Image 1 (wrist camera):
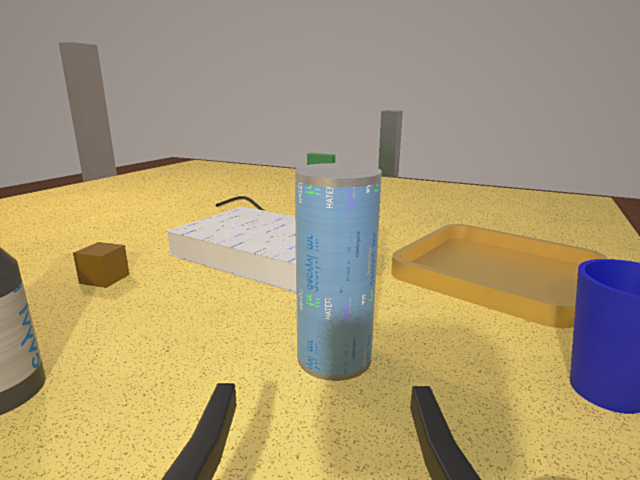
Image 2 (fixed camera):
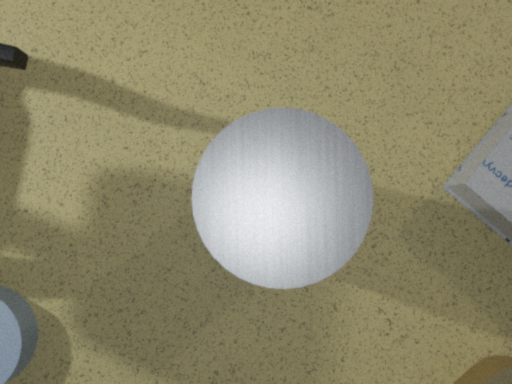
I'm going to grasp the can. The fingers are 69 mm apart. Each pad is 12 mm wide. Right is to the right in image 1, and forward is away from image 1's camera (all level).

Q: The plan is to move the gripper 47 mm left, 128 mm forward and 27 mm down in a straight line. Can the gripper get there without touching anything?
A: No
